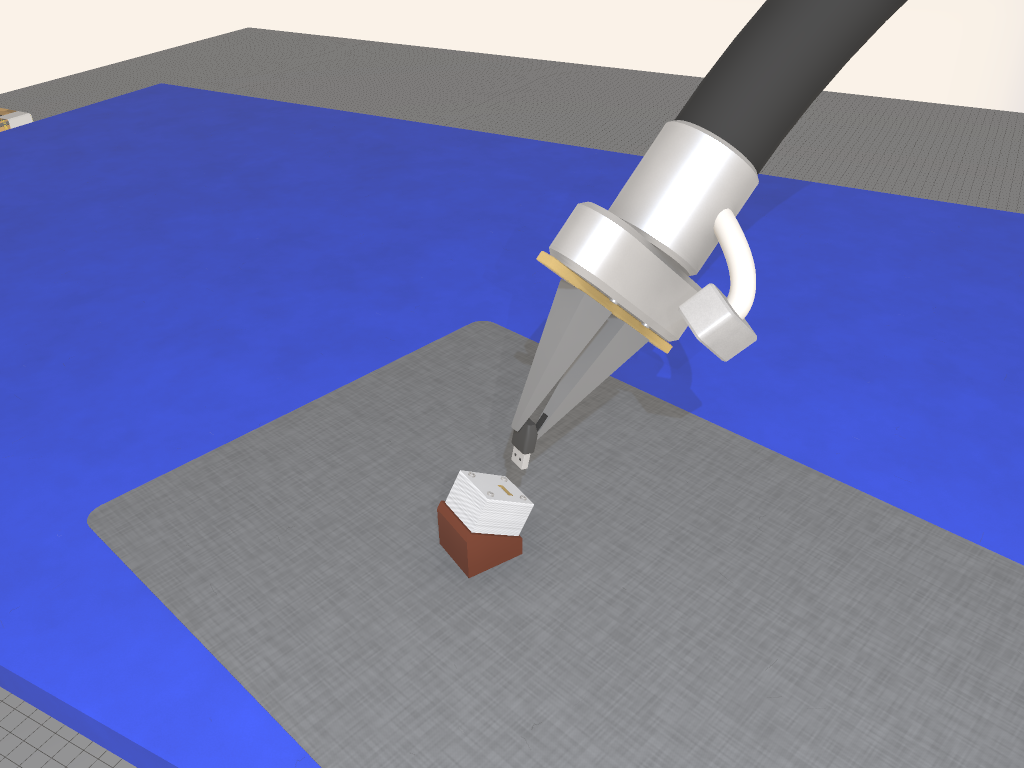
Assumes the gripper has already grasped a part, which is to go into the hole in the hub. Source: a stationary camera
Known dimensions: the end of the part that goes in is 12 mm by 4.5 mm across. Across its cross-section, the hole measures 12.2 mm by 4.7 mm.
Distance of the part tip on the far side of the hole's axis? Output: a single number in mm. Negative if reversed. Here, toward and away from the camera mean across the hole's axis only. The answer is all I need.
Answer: -0.6
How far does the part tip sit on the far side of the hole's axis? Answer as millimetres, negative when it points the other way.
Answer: -0.6
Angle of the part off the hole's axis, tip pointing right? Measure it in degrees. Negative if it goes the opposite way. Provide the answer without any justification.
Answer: 12.3
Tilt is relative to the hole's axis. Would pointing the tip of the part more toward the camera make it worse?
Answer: No
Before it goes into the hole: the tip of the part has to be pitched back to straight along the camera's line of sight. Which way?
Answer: Toward the lens
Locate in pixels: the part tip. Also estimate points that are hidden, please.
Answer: (519, 464)
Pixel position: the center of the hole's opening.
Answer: (505, 490)
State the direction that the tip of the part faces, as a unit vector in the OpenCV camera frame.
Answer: [-0.17, 0.88, 0.45]
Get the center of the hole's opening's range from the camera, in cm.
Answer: 55.8 cm
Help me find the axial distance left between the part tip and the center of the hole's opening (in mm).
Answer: 19.4 mm
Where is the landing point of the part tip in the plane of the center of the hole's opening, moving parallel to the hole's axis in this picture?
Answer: (506, 491)
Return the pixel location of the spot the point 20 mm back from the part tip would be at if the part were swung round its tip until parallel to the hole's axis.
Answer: (533, 435)
